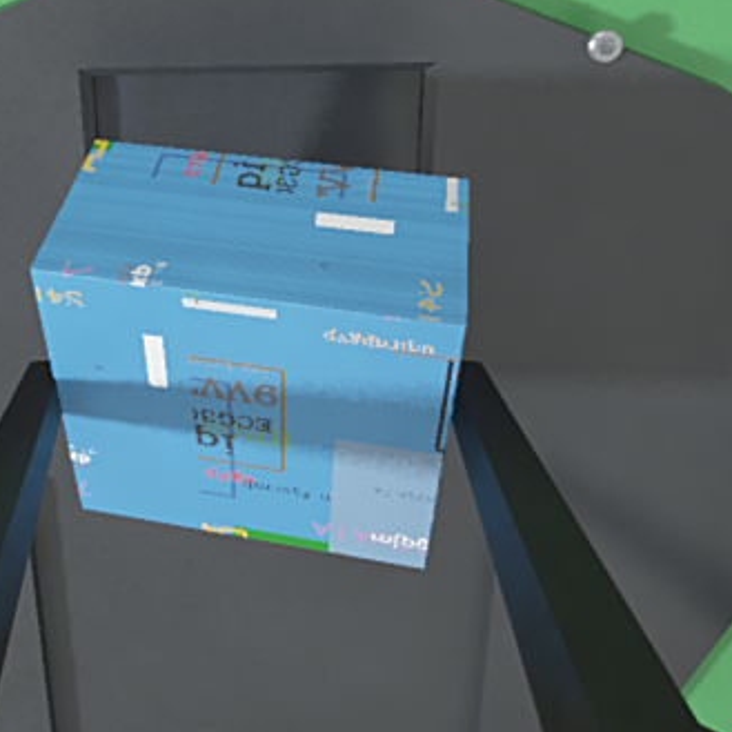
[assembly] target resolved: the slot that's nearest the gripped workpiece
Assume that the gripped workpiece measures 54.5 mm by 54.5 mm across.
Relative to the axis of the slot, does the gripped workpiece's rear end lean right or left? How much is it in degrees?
left, 13°
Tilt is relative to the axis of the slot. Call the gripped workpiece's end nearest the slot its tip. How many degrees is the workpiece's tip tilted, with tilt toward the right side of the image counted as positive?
13°
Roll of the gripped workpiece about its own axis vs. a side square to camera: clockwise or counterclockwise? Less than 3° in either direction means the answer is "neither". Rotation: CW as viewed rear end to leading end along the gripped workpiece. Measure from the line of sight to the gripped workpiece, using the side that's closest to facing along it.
counterclockwise
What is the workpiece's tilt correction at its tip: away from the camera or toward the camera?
The tip needs 16° away from the camera.
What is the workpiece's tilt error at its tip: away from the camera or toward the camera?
The tip is off by 16° toward the camera.
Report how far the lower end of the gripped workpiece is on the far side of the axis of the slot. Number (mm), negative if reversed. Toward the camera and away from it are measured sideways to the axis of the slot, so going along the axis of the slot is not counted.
0.5
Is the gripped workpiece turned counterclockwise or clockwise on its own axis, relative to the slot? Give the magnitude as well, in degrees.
clockwise, 1°
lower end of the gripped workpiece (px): (276, 289)
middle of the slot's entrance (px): (260, 227)
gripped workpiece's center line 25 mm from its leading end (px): (247, 418)
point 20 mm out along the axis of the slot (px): (263, 283)
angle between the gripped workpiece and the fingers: 20°
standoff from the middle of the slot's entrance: 21.5 mm
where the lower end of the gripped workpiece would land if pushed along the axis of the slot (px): (271, 229)
